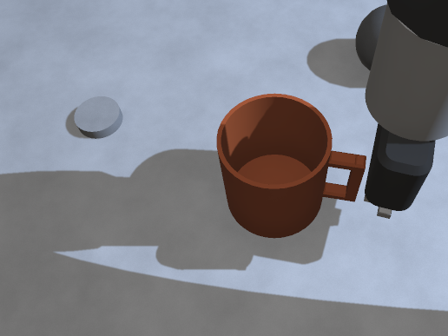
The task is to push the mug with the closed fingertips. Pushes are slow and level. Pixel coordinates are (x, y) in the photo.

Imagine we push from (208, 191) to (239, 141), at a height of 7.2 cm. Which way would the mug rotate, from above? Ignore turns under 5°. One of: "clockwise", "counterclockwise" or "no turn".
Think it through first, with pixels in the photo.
In the photo, it goes mostly up.
The center of mass is at (281, 174). Projected to the push's height, it's at (281, 151).
The push's line passes left of the center of mass.
Pushing up, left of the center of mass, turns it clockwise.
Answer: clockwise
